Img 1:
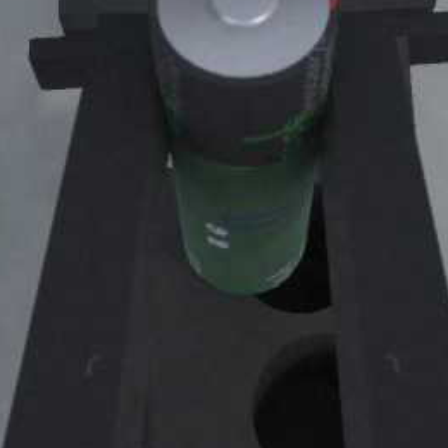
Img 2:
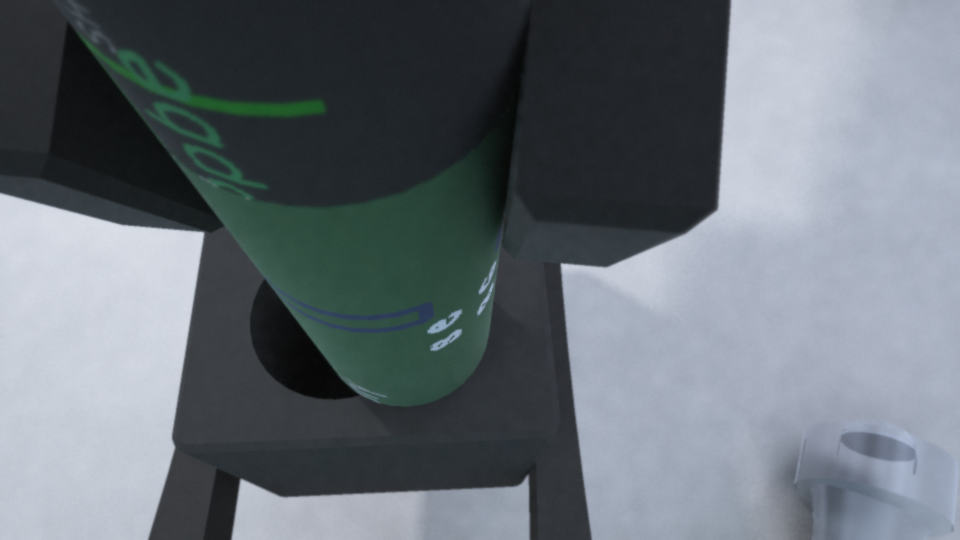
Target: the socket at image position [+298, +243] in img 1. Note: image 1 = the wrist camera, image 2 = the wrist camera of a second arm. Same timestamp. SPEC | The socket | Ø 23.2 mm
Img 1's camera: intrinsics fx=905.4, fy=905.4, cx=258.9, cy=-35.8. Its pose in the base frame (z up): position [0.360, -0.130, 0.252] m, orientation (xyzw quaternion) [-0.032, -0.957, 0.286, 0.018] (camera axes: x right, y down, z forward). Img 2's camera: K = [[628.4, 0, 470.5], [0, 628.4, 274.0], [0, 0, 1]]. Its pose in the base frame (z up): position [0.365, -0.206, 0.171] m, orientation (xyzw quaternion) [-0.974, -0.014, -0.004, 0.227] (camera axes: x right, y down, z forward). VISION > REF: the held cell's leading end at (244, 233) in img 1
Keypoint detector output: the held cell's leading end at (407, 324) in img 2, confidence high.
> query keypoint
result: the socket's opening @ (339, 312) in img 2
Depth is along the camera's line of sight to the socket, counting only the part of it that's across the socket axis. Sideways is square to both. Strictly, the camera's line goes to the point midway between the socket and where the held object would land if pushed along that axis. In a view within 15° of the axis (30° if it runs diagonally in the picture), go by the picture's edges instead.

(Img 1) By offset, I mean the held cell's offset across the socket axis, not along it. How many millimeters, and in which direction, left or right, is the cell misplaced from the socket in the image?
9 mm, left

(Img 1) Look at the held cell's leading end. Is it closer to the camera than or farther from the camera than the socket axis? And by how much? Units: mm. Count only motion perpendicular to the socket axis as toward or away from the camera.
0 mm

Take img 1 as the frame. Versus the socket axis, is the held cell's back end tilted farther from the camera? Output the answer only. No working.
Yes

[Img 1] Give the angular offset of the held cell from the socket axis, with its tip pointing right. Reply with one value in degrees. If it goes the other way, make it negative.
+0.5
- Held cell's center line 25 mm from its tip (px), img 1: (244, 172)
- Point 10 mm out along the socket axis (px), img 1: (301, 225)
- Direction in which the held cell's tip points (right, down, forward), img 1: [-0.01, 0.60, 0.80]
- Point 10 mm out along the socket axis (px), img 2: (324, 280)
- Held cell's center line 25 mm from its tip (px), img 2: (384, 238)
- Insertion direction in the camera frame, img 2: [-0.01, 0.44, 0.90]
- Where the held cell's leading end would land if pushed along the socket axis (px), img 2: (408, 328)
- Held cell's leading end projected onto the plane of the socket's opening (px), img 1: (244, 236)

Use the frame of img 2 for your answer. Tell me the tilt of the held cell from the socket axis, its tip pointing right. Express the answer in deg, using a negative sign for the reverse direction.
+1.2

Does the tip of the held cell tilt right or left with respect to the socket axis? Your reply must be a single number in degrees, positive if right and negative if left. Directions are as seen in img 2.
+1.2

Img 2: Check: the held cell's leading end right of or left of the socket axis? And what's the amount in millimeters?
8 mm right

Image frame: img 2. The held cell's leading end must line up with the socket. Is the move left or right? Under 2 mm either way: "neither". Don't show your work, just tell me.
Left
